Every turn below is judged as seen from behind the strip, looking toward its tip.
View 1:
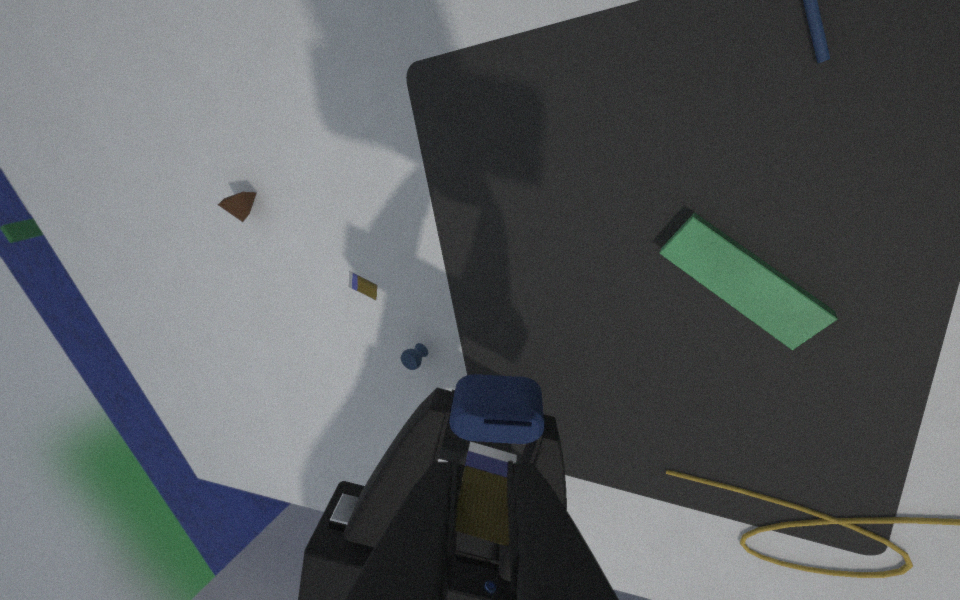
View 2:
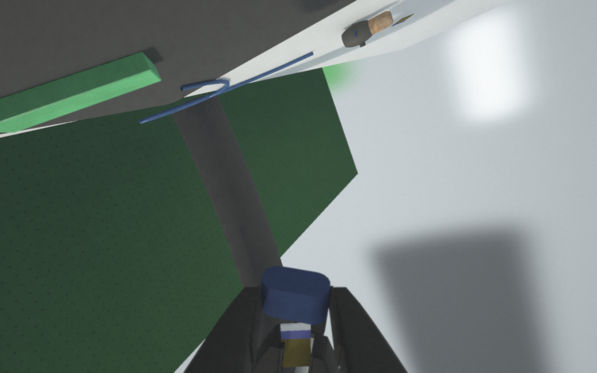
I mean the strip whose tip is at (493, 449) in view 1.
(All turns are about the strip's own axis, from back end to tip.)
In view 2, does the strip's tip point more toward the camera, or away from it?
Toward

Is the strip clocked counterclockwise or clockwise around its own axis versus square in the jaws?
Clockwise

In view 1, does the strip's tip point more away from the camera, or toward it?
Away
